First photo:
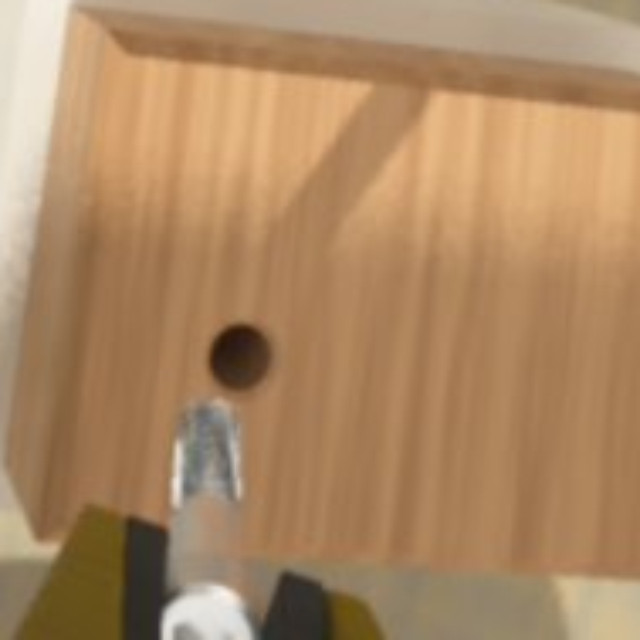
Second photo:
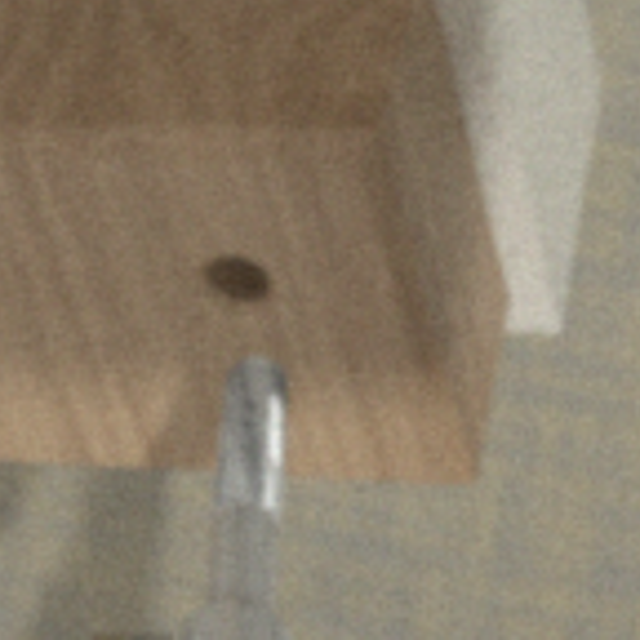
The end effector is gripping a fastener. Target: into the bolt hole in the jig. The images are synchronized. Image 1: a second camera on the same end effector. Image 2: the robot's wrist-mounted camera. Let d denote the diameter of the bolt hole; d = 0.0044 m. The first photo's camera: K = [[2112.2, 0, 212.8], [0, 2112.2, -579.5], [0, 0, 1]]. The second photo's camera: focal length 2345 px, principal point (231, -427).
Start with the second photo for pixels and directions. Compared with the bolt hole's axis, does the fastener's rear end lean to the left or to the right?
Right
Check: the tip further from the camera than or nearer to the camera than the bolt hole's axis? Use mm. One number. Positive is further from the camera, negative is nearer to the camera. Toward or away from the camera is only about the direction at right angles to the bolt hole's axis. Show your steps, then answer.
The second photo: tip at (257, 381), bolt hole at (237, 285)
The first photo: tip at (208, 427), bolt hole at (241, 360)
Let g be the gap along the axis, d the offset away from the second photo's camera, and s the offset to the right in the second photo
s ≈ 3.0 mm
In the second photo it looks 5.0 mm out along the axis: 0.78 g + 0.63 d - 0.01 s = 5.0
In the first photo it looks -4.2 mm across the axis (right is positive): 0.97 d - 0.26 s = -4.2
Solving: g = 9.3 mm, d = -3.5 mm
Answer: -3.5
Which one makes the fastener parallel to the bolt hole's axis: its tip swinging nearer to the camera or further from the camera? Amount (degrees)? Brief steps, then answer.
If it were straight, the fastener would be seen about 53° from end-on
It's seen about 39° from end-on
Its rear end leans 53 - 39 = 14° nearer to the camera, so its tip points further from the camera
Answer: Nearer, 14°
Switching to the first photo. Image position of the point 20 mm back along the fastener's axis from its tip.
(202, 596)
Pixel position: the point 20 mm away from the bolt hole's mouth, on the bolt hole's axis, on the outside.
(324, 452)
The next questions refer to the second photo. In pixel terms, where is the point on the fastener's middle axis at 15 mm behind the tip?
(242, 559)
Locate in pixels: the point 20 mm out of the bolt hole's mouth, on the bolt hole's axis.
(154, 545)
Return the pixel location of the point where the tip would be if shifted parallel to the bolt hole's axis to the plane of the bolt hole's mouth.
(291, 265)
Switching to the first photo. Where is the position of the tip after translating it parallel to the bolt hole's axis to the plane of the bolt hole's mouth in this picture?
(177, 385)
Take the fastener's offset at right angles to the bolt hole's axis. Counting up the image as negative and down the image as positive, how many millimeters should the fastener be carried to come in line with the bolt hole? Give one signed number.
-1.4 mm
